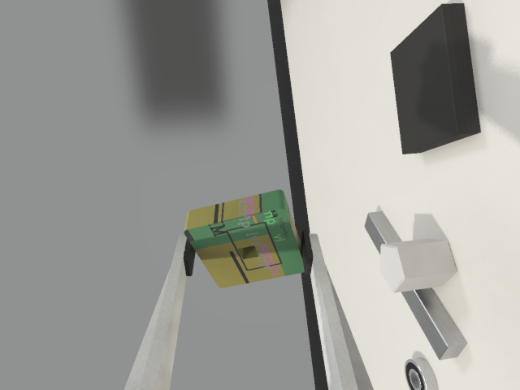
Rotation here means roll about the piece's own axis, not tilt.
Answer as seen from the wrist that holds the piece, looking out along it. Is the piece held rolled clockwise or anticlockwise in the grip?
anticlockwise
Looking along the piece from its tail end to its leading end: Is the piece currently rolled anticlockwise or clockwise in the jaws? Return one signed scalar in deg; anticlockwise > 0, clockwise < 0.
17
